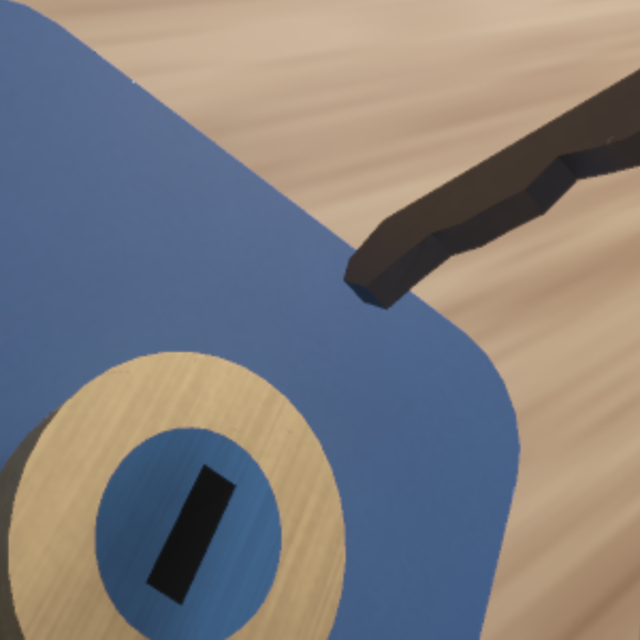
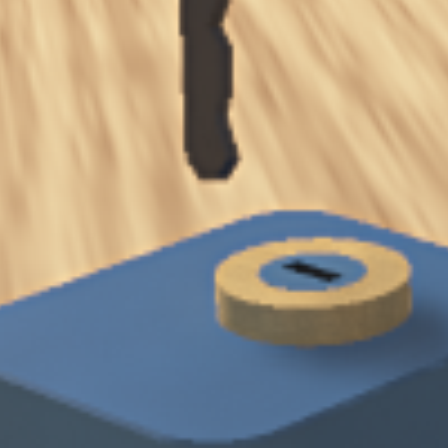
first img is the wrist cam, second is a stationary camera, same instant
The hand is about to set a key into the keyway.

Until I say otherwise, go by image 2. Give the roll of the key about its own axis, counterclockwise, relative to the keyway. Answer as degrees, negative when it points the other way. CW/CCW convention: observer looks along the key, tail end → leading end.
0
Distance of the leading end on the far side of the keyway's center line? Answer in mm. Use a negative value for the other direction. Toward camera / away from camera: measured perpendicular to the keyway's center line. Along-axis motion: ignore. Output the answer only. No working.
14.6
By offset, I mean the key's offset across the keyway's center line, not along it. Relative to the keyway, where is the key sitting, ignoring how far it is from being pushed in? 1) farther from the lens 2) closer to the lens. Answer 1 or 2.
1
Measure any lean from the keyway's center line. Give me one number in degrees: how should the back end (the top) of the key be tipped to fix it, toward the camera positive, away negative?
+18°
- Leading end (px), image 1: [356, 280]
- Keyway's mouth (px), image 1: [192, 532]
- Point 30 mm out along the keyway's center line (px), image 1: [446, 366]
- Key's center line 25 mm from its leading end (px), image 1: [604, 137]
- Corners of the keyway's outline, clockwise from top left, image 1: [203, 463], [236, 485], [181, 606], [144, 583]
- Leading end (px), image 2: [214, 181]
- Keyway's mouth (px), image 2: [312, 271]
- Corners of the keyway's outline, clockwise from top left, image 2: [280, 267], [296, 261], [345, 276], [328, 282]
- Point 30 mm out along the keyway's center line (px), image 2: [303, 59]
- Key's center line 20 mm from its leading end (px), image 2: [209, 37]
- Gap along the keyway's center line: 8.7 mm
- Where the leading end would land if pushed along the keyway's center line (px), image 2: [217, 239]
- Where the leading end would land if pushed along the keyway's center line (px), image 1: [298, 323]
